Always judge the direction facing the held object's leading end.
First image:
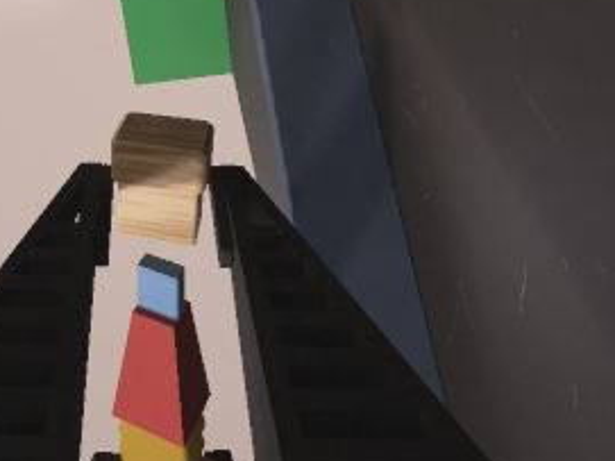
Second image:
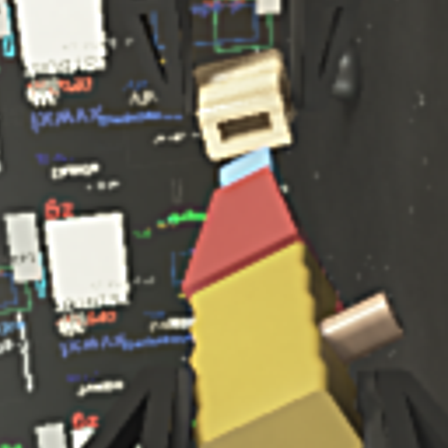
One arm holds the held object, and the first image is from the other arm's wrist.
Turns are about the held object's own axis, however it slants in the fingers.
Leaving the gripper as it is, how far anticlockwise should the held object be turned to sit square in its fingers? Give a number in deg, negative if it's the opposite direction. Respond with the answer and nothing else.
30
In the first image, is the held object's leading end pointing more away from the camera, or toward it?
toward
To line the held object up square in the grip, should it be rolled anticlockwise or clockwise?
anticlockwise
